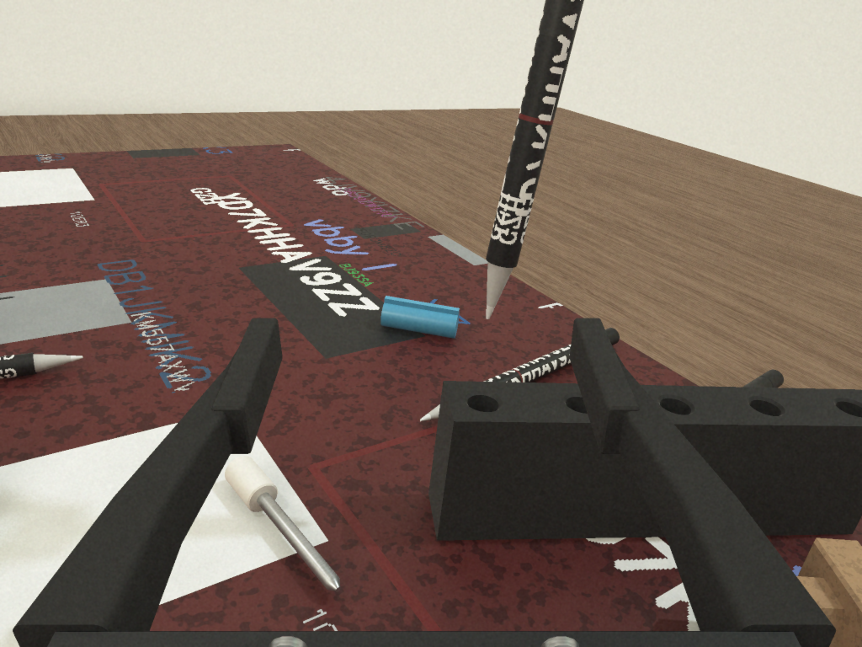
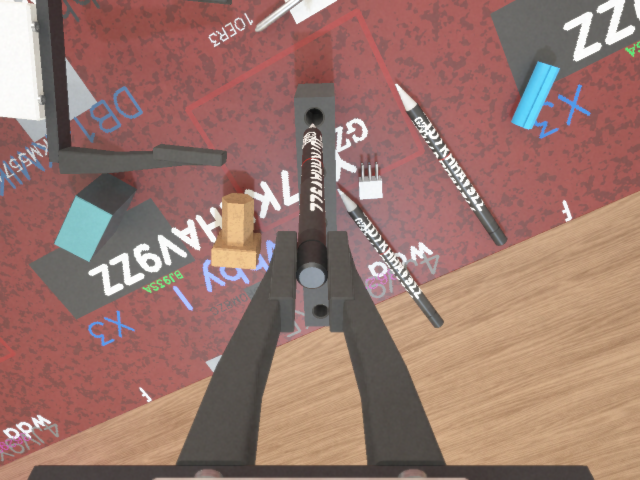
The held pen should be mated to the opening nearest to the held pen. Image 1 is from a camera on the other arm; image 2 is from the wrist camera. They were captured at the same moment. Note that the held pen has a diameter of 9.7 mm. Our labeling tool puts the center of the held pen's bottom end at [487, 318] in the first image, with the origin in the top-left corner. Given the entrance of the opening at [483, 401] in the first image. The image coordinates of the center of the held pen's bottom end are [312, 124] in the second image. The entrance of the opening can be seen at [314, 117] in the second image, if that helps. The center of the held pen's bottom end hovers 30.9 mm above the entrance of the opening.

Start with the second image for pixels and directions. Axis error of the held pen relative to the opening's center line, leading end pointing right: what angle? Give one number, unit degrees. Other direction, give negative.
-2
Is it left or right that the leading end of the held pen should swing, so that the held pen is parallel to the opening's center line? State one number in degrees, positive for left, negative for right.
-2
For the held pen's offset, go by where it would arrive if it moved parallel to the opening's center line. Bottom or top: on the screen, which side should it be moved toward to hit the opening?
bottom
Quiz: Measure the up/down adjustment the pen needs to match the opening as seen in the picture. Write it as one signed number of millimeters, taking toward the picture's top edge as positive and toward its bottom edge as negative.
-3.0 mm
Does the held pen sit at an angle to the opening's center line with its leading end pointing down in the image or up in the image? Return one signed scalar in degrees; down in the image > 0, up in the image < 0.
-5
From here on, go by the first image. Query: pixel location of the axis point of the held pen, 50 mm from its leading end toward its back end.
[525, 160]
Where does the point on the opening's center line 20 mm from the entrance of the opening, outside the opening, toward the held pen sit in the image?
[492, 349]
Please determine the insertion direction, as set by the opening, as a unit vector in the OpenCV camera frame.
[-0.10, 0.88, 0.46]
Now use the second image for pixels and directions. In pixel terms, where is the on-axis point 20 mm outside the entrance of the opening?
[313, 125]
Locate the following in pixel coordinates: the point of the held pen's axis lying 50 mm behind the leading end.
[312, 158]
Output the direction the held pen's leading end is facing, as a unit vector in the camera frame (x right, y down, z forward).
[0.00, -0.51, 0.86]
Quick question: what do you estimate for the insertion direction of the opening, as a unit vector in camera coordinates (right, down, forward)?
[0.03, -0.43, 0.90]
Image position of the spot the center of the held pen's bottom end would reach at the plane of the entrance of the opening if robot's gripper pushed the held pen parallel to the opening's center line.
[314, 112]
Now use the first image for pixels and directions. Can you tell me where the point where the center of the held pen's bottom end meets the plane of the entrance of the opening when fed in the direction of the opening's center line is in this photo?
[474, 401]
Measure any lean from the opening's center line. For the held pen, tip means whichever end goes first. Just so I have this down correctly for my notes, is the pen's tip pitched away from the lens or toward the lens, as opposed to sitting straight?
Toward
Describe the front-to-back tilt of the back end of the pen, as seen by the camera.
Leaning away from the camera
